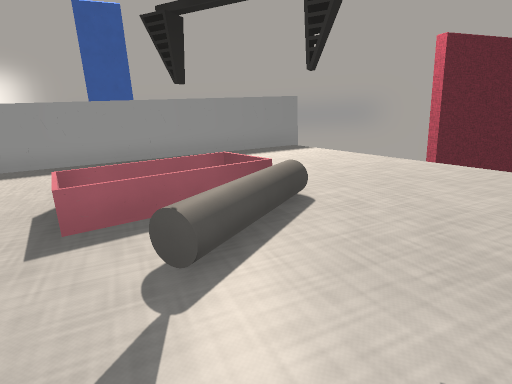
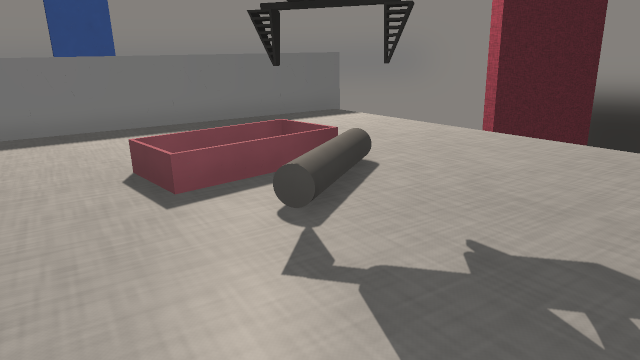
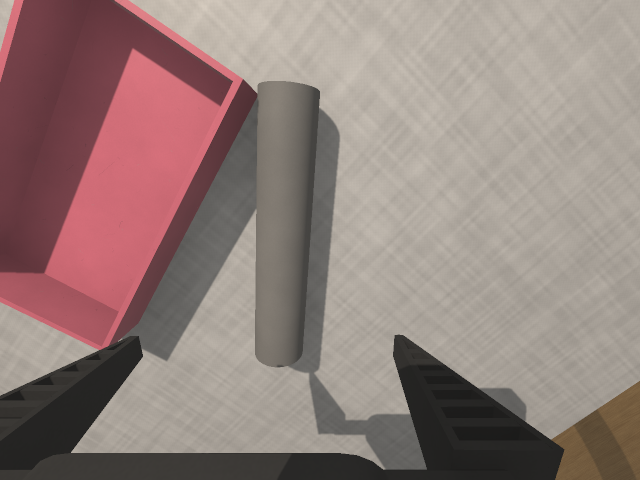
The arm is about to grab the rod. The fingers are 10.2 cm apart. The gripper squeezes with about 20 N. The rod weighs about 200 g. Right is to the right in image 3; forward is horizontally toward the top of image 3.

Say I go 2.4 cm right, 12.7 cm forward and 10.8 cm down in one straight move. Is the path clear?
No
